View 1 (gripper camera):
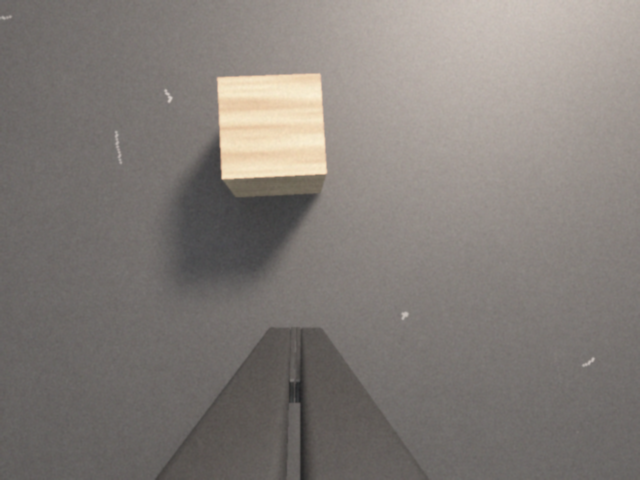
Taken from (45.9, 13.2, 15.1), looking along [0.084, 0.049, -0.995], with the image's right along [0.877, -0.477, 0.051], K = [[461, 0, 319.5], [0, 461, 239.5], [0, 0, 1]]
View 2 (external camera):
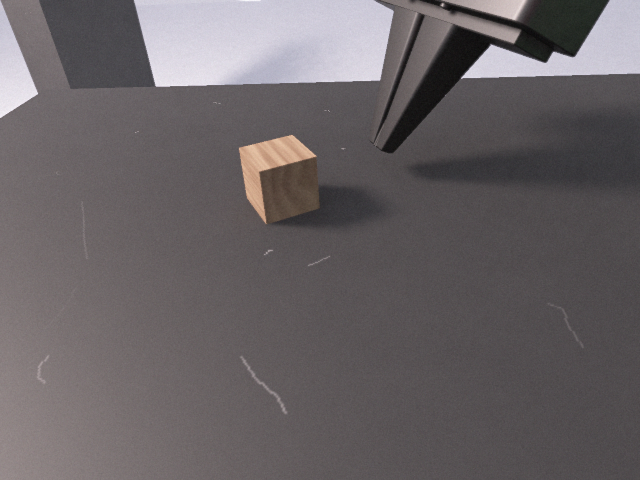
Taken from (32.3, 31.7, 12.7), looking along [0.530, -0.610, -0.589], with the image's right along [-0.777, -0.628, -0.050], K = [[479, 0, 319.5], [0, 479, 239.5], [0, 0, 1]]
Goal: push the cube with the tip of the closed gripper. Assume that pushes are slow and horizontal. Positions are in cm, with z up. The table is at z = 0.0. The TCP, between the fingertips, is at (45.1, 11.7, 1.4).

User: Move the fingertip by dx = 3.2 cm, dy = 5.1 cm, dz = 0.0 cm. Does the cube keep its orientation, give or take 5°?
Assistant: No.
